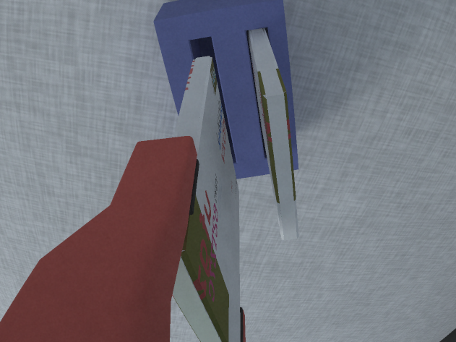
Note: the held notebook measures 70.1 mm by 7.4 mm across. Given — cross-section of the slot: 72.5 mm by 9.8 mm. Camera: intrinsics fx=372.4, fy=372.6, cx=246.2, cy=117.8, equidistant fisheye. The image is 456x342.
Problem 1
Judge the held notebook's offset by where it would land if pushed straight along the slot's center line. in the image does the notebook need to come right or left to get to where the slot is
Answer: left
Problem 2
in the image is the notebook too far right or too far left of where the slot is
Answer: too far right
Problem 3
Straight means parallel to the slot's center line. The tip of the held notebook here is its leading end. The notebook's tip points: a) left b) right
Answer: b
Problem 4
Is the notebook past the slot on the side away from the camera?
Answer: No
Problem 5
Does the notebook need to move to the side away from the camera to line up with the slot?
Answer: Yes
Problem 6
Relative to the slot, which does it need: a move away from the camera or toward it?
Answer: away
